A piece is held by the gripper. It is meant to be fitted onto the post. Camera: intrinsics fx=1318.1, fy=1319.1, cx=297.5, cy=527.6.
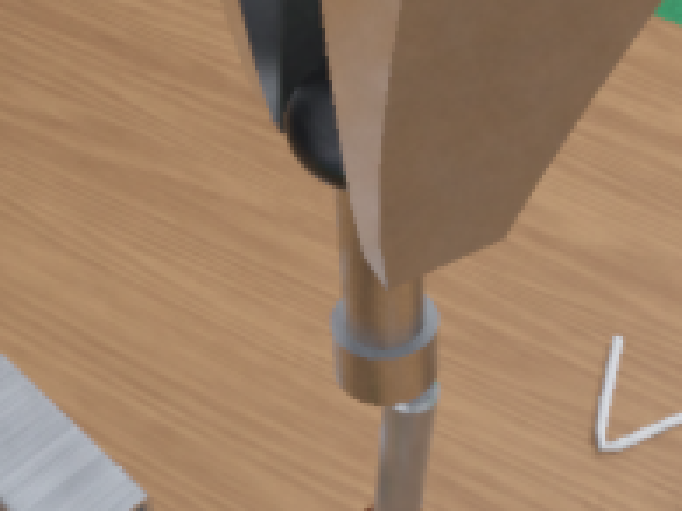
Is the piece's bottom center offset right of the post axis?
No

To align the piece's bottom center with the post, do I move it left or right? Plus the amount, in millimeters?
Right, 4.4 mm

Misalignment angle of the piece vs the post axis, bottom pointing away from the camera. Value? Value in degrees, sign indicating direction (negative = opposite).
-7

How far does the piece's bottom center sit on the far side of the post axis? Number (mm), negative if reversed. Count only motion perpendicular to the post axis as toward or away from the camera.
0.4

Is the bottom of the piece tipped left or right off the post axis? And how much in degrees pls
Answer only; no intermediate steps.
Right, 5°

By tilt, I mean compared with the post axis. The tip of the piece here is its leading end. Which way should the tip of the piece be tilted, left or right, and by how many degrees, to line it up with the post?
Left, 5 degrees
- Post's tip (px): [412, 386]
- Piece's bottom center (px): [386, 368]
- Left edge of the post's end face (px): [389, 384]
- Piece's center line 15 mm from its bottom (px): [383, 298]
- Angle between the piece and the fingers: 12°
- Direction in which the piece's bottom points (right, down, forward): [0.08, 0.59, 0.81]
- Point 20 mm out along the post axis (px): [421, 308]
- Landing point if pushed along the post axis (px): [385, 381]
